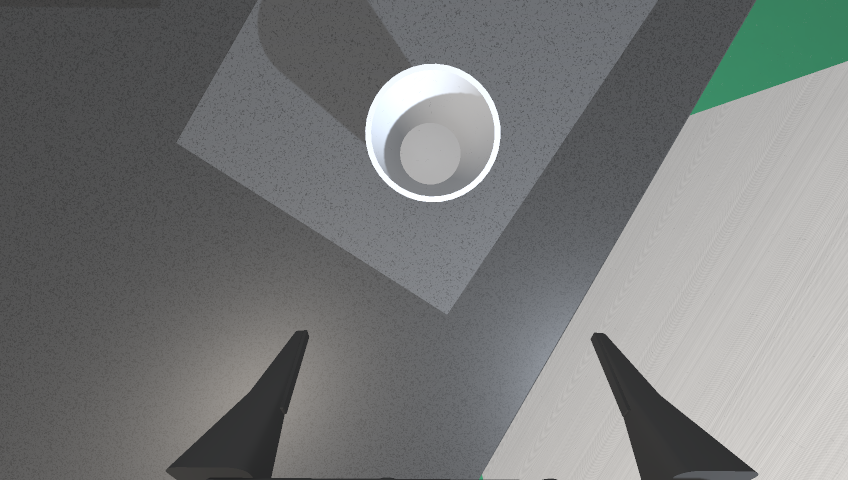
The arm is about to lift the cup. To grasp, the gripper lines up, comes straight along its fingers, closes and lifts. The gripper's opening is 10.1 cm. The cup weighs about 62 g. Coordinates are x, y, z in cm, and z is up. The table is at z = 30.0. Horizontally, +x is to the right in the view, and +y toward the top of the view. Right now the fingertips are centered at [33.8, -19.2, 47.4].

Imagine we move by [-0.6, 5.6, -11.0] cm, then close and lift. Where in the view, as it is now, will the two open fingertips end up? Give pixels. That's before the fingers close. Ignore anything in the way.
[351, 189] and [506, 190]

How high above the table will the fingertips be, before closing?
6.5 cm

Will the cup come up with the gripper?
No
